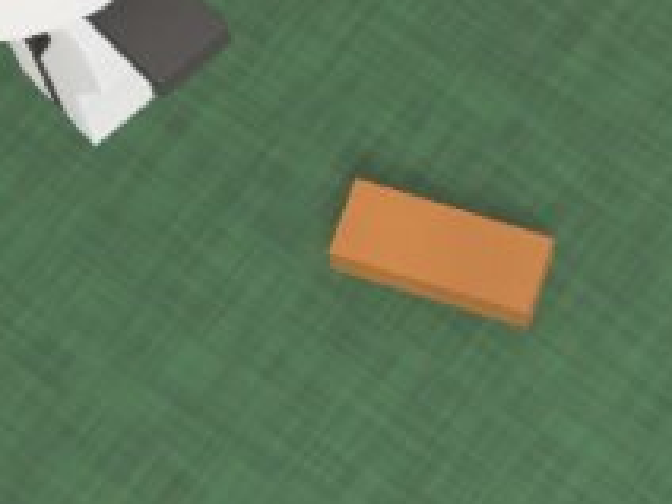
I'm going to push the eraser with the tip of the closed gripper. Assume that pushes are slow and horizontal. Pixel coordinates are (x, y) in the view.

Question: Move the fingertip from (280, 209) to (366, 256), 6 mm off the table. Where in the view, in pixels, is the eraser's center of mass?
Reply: (441, 253)

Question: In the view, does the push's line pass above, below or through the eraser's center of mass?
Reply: Below it

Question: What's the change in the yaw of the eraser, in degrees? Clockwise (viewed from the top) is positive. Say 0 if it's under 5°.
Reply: -12
